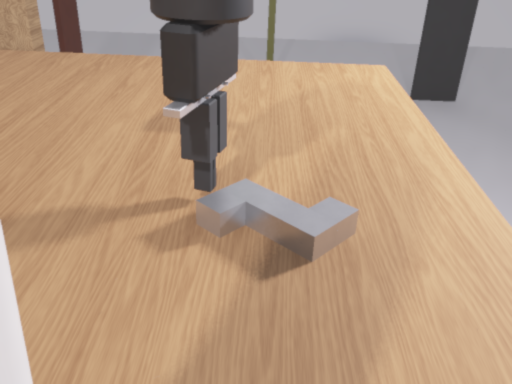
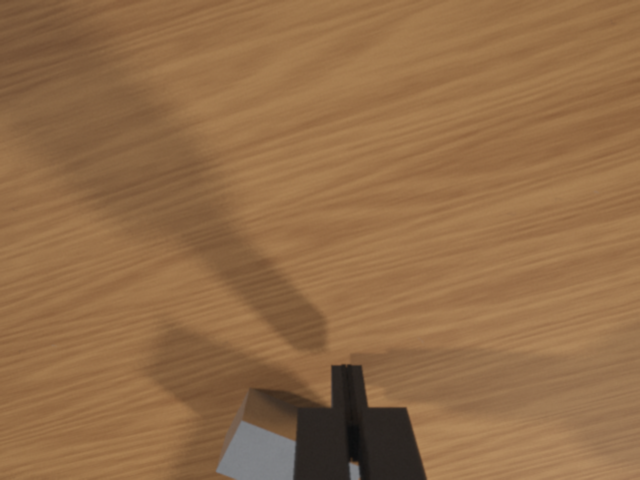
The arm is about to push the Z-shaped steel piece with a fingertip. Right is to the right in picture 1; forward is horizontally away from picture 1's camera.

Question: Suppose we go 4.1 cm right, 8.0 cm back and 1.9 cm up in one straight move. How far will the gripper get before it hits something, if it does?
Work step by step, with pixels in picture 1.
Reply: Path of the gripper's tip: (205, 188) to (258, 223)
Height above the table: 0.9 cm to 2.7 cm
After 1.6 cm, a finger hits the Z-shaped steel piece at (218, 190).
Answer: About 1.6 cm
